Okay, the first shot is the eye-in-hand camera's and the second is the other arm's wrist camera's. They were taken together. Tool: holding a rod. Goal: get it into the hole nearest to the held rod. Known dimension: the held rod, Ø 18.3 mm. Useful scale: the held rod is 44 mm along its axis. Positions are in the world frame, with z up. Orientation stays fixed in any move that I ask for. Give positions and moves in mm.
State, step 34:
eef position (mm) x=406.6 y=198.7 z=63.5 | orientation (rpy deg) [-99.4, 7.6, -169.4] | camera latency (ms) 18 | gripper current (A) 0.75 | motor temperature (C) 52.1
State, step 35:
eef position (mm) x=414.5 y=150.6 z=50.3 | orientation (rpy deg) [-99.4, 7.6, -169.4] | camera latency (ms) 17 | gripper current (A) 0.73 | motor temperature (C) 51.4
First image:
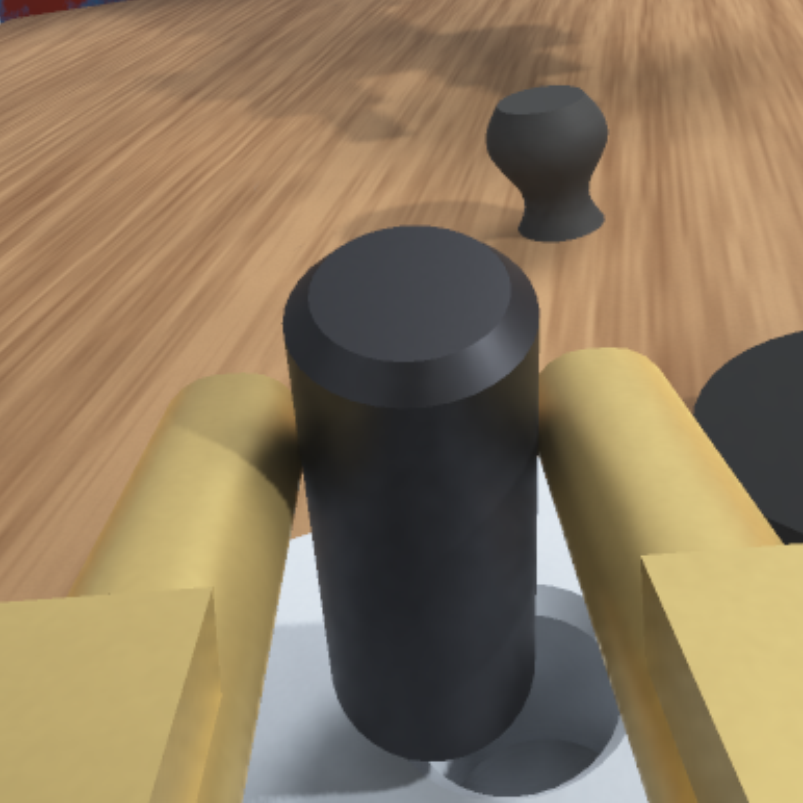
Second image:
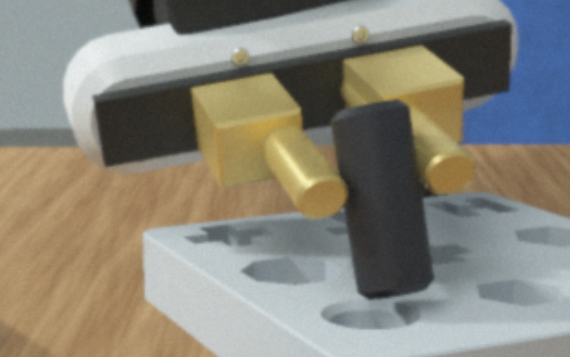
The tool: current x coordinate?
414.5 mm

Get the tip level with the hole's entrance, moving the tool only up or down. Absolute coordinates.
x=414.5 y=150.6 z=46.1
